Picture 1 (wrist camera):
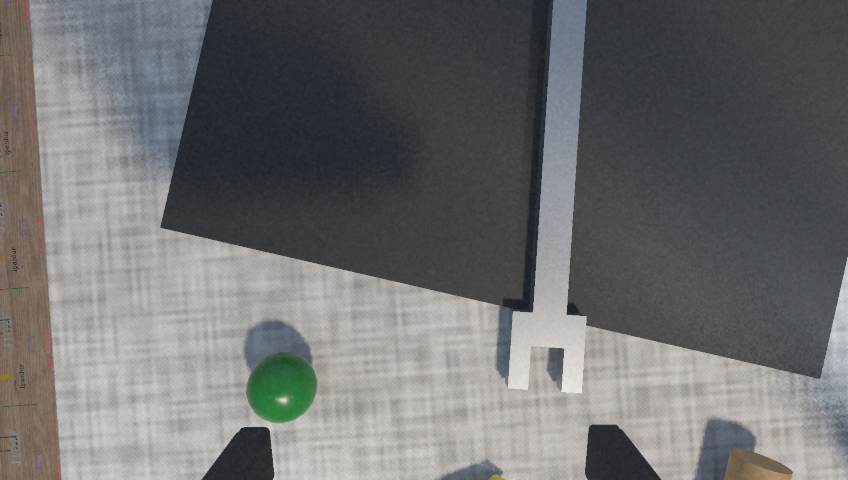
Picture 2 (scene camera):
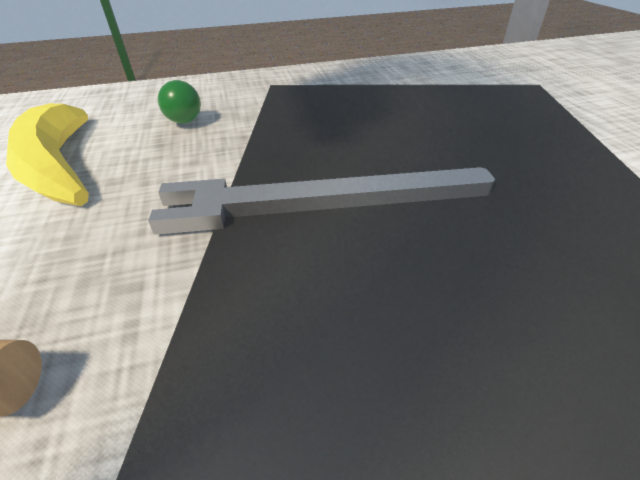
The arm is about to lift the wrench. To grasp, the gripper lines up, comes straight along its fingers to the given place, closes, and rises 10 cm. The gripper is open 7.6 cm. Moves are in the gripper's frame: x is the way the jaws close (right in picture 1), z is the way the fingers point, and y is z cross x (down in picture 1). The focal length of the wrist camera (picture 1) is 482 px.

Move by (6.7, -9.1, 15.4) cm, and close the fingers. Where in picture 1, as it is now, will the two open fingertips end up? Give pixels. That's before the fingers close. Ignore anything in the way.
(483, 88) and (634, 86)

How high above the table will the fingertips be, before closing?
1.9 cm

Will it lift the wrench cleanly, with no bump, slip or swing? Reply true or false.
false

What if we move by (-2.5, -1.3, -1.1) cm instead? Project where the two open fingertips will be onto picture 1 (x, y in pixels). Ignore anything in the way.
(136, 434) and (490, 431)

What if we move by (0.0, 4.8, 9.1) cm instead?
(344, 405) and (512, 404)

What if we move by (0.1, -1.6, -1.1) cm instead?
(253, 424) and (610, 421)

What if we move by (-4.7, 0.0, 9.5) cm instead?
(232, 303) and (407, 302)

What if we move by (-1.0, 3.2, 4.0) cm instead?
(287, 454) and (511, 452)
